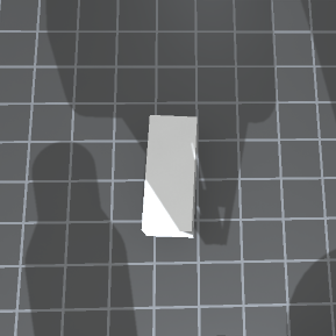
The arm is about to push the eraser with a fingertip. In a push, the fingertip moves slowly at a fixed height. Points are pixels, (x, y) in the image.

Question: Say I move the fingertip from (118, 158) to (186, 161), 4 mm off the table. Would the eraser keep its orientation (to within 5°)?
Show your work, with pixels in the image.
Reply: In the image, it goes mostly right.
The center of mass is at (171, 176).
The push's line passes above the center of mass.
Pushing right, above the center of mass, turns it clockwise.
Answer: No.
